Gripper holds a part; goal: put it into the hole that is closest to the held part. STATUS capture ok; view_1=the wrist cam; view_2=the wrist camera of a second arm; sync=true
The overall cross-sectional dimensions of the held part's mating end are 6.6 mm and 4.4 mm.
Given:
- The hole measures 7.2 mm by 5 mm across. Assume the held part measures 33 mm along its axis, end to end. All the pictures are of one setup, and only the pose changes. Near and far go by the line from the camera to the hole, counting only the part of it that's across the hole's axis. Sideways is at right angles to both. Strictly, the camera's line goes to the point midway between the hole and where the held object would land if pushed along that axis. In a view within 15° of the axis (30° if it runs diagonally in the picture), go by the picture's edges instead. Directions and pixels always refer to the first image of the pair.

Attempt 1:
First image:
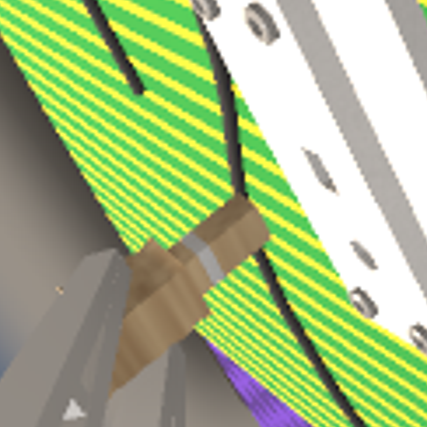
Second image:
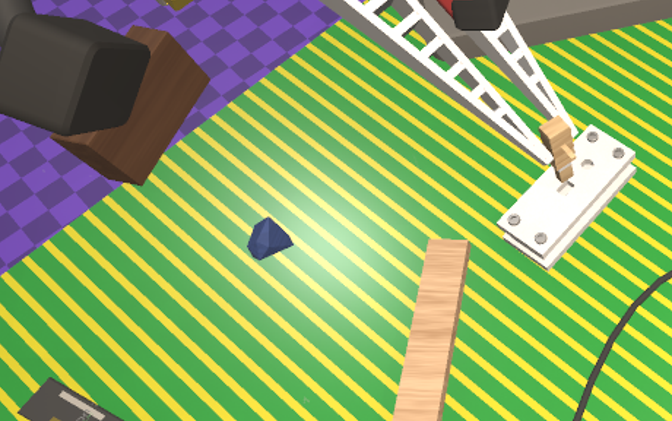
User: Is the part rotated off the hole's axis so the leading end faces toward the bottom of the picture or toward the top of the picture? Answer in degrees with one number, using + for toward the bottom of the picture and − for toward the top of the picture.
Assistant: -2

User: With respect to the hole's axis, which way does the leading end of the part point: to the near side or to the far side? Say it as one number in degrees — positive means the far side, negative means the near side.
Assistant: +1

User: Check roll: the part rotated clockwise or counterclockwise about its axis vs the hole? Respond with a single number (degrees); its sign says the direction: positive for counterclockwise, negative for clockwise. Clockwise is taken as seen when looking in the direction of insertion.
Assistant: -14

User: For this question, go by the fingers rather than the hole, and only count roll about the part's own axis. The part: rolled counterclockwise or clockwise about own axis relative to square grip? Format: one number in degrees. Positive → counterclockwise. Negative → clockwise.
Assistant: -14

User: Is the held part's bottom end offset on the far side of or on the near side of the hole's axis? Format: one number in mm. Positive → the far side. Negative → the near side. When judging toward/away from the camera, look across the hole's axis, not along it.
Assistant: +1.1
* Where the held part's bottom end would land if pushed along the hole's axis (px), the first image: (314,169)

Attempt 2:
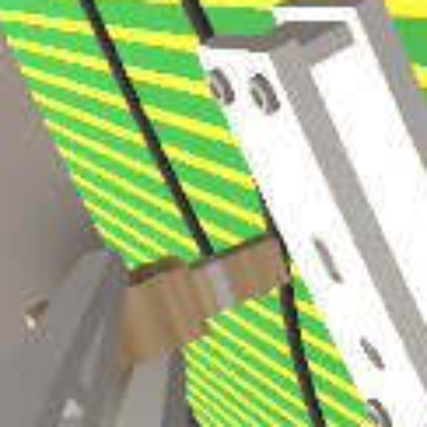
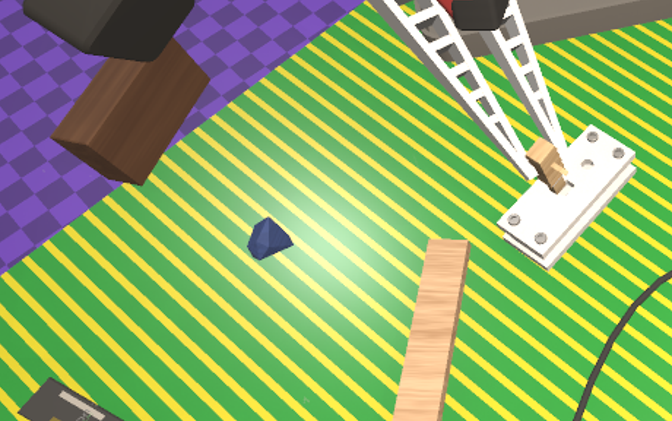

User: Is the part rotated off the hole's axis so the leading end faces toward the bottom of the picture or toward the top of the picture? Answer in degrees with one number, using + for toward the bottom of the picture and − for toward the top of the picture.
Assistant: +7

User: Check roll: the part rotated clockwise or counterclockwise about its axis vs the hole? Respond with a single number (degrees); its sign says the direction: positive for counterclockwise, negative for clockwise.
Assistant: +1

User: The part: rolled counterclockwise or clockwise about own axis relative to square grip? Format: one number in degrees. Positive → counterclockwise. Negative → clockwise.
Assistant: +14
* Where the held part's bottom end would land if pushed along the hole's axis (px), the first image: (314,234)

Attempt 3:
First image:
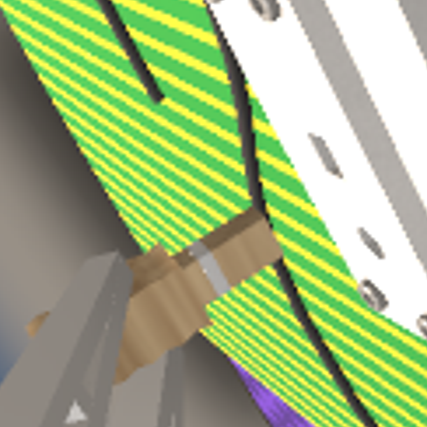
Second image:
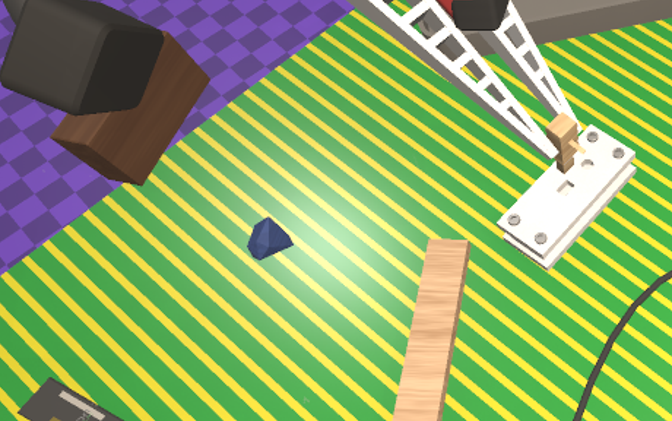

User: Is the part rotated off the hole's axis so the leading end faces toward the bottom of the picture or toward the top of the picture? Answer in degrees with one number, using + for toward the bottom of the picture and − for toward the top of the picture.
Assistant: +4

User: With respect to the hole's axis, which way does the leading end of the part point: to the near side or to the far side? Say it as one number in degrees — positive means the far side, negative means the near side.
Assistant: -5

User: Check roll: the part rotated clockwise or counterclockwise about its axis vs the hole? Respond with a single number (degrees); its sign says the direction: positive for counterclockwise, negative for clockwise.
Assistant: -2

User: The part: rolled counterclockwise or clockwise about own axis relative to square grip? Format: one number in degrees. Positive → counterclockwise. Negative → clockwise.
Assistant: 0
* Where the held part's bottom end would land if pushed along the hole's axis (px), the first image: (338,177)
